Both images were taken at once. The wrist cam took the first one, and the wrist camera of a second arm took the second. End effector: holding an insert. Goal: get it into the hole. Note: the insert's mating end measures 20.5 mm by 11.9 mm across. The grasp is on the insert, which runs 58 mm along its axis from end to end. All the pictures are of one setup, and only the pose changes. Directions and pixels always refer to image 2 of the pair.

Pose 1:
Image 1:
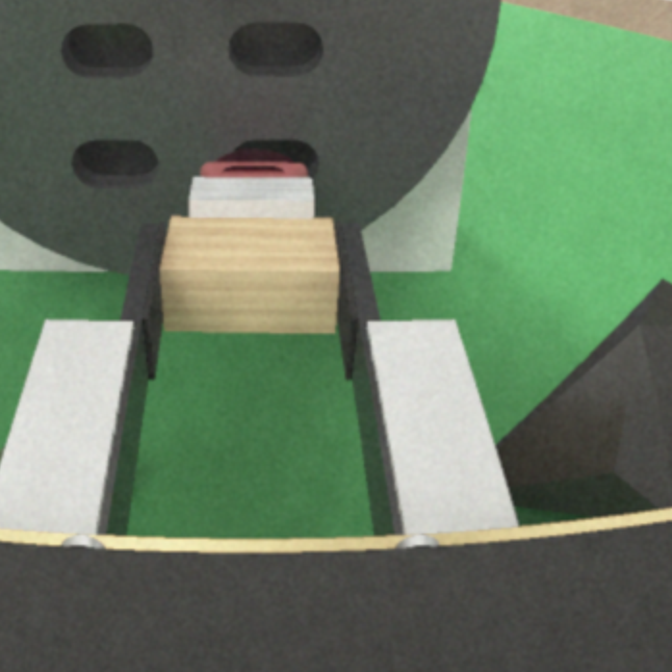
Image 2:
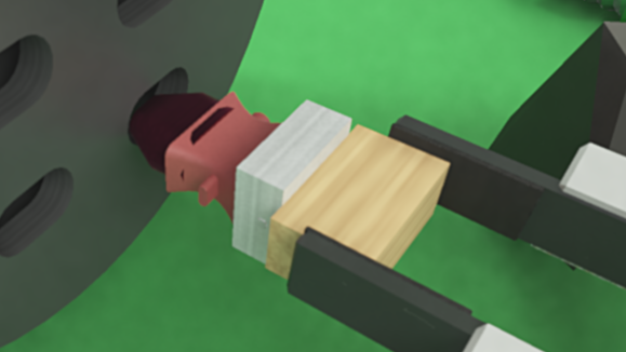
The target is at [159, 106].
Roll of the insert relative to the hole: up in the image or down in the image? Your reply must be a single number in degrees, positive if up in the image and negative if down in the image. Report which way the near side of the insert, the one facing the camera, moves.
0
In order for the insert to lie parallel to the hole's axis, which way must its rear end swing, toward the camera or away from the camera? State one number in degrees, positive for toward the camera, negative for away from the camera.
-1
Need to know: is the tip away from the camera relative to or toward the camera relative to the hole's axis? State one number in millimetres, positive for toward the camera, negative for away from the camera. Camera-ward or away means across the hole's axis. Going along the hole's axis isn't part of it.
+4
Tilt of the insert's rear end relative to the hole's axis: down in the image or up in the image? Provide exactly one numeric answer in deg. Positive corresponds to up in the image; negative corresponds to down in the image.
-1
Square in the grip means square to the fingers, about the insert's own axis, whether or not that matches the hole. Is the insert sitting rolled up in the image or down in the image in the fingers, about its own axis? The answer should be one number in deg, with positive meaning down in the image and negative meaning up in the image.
0
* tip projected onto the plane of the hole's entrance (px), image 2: [145, 114]

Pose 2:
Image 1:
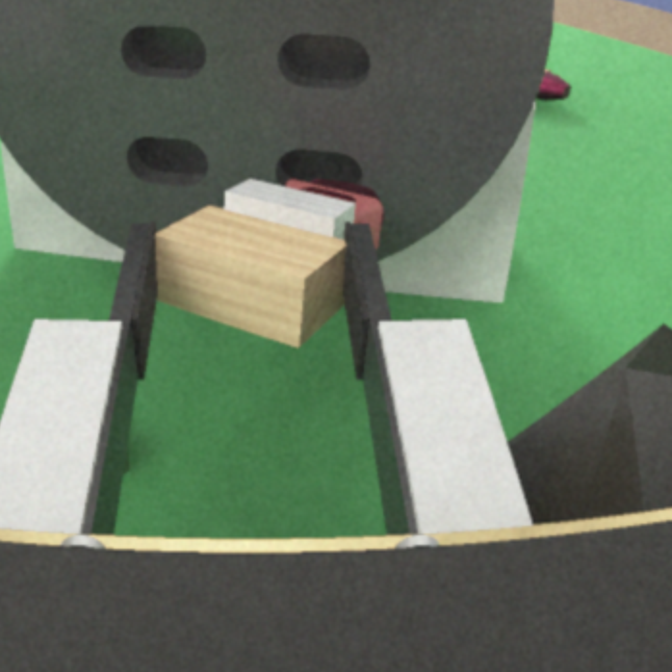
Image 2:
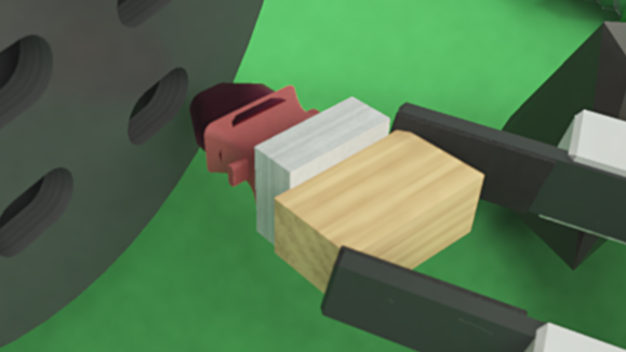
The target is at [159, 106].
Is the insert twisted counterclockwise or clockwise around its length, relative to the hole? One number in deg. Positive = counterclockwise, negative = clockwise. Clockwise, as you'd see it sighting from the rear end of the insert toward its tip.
0
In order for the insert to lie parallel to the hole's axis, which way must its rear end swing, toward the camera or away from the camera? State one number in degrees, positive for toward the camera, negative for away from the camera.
-18
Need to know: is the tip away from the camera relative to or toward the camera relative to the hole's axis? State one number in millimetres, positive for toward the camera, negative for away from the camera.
-8
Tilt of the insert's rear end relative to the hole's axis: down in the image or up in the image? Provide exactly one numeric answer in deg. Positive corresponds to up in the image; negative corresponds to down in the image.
-9
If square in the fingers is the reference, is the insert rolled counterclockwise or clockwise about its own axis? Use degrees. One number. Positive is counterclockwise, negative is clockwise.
-3
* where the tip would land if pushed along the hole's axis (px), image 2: [186, 90]

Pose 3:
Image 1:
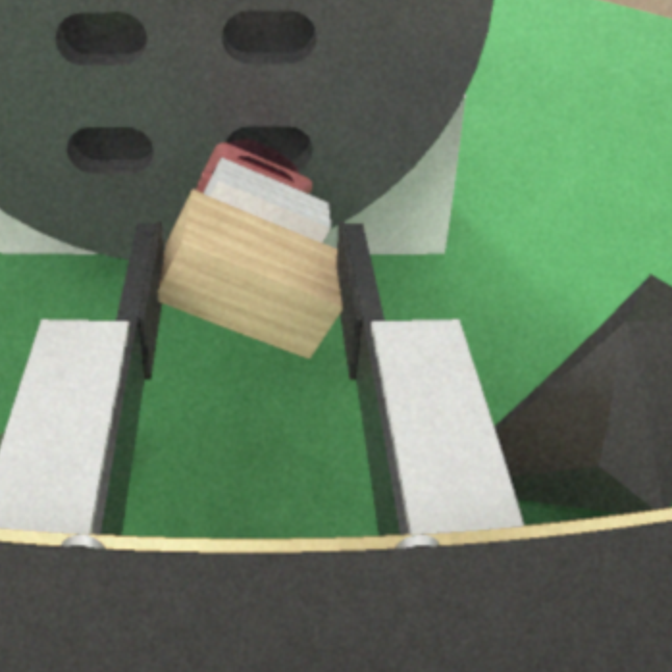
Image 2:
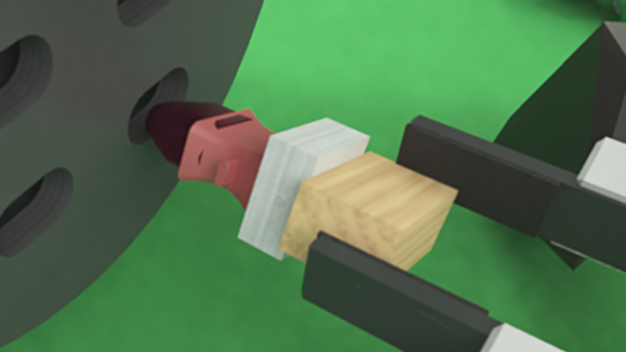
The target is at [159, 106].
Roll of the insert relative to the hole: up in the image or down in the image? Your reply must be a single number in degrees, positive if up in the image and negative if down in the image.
+25
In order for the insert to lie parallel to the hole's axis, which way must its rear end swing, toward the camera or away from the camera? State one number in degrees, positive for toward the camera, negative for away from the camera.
-2
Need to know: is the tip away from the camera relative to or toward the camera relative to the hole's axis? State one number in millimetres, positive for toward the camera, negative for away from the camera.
+2
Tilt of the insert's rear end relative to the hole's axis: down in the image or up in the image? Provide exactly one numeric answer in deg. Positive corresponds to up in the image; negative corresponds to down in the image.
-1
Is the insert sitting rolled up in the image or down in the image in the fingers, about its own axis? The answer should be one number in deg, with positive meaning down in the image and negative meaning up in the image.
-25
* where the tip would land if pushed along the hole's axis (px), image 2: [151, 112]

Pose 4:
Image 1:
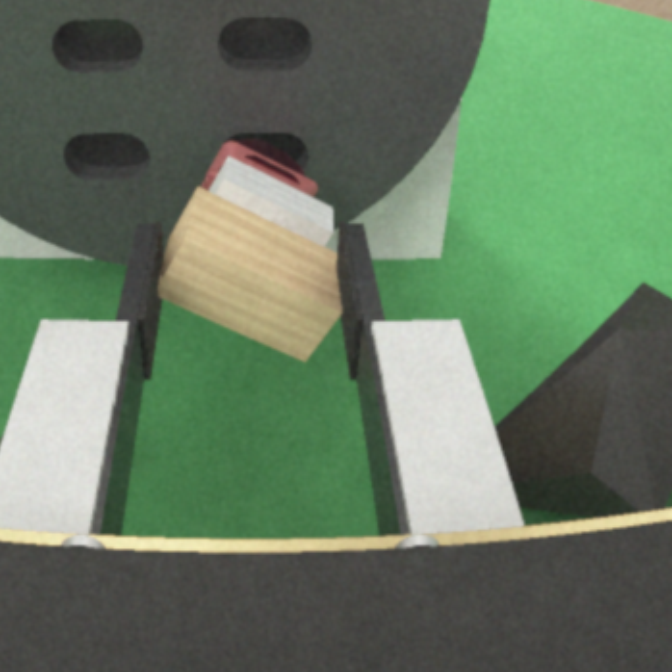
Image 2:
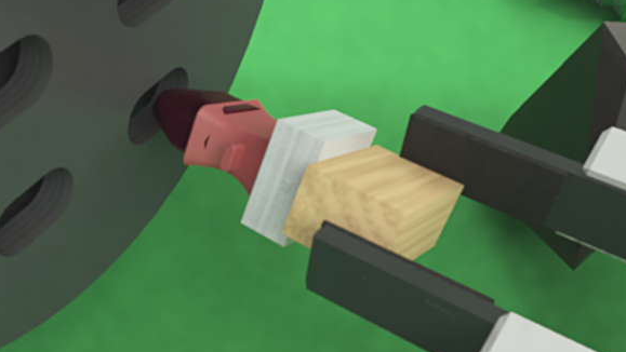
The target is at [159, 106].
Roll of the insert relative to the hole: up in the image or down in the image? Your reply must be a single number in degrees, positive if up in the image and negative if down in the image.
+27
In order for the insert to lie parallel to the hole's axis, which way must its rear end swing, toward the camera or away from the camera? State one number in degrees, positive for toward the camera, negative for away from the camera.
-3
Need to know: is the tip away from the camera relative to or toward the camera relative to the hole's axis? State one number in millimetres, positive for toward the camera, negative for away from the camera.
+1
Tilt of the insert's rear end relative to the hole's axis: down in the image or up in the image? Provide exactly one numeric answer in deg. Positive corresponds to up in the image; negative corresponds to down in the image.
-2
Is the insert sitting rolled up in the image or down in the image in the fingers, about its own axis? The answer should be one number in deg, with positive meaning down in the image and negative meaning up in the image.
-27
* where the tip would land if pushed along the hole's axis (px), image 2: [159, 99]
